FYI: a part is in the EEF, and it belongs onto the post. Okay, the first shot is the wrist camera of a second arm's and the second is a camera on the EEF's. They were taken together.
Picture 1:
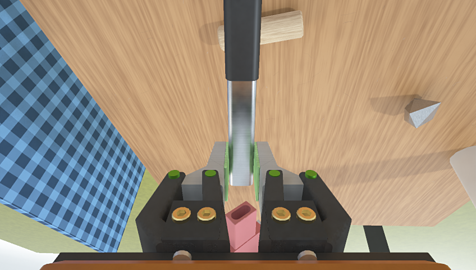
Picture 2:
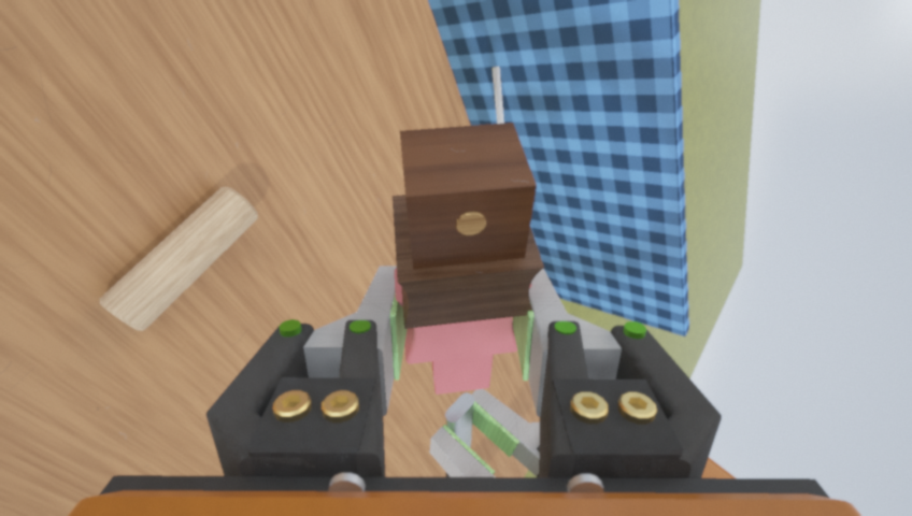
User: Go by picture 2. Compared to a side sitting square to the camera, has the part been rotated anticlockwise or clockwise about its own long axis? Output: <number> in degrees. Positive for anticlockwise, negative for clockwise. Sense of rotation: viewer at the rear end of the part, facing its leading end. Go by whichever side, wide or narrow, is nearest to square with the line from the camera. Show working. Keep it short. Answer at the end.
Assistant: Across its leading end, its midline runs from (433, 380) to (487, 374)
Square to the camera, that would run from (433, 376) to (487, 377)
So it's rolled about 9° anticlockwise
So: 9
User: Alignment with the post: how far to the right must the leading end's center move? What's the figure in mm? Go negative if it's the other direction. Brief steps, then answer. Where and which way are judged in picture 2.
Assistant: Leading end at (460, 377), post at (460, 407)
Gap along the axis ≈ 24.7 mm
Pushed straight on, it lands at (459, 407)
Its miss has a component of 0.1 px to the left
Scale that way ≈ 2.61 px/mm
Offset = 0.1 / 2.61 = 0.0 mm
So: 0.0
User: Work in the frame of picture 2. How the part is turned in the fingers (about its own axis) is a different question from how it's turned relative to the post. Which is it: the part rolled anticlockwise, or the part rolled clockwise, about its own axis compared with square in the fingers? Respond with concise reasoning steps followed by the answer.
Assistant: Across its leading end, its midline runs from (433, 380) to (487, 374)
Square in the fingers, that would run from (433, 377) to (487, 377)
So it's rolled about 8° anticlockwise
So: anticlockwise
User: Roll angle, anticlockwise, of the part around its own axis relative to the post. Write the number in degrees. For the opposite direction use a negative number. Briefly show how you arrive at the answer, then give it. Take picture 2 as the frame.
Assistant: Across its leading end, its midline runs from (433, 380) to (487, 374)
Matched to the post, that would run from (442, 396) to (478, 359)
So it's rolled about 41° clockwise
So: -41
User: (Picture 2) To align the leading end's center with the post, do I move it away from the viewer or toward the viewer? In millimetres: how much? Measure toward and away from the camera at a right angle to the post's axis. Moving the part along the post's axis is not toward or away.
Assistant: 0.0 mm
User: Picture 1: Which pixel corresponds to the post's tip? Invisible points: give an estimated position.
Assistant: (241, 182)
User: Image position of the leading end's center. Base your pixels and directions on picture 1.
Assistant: (240, 212)
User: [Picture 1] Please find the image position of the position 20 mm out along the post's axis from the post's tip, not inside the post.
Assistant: (240, 206)
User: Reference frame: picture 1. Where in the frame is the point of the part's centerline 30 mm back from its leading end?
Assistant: (240, 242)
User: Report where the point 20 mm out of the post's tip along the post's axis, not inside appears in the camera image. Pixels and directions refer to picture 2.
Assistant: (460, 383)
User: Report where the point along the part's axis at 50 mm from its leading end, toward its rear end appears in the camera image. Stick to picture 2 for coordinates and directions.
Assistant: (461, 288)
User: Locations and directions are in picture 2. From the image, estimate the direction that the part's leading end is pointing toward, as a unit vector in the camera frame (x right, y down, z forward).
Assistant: [0.00, 0.66, 0.75]
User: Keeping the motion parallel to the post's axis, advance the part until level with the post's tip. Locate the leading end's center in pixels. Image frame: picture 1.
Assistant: (241, 182)
